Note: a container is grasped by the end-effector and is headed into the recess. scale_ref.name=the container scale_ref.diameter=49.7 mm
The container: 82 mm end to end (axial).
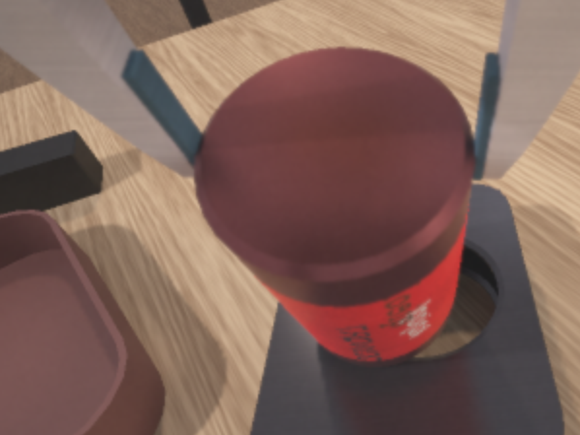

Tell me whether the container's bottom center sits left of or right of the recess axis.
Left
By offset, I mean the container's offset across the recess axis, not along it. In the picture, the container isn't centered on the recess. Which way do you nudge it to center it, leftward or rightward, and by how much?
Rightward, 15 mm
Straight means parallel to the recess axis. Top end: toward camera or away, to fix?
away
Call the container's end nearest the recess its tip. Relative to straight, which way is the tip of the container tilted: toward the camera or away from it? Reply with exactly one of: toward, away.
away
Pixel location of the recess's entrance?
[424, 289]
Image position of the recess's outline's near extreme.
[441, 351]
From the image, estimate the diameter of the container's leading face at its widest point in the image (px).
140 px
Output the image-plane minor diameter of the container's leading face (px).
131 px
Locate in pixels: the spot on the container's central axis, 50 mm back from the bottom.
[359, 223]
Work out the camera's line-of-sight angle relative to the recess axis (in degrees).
38 deg
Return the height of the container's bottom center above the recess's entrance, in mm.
8 mm
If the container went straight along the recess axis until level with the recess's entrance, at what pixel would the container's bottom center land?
[383, 304]
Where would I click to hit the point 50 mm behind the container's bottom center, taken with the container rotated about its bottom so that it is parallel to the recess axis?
[344, 171]
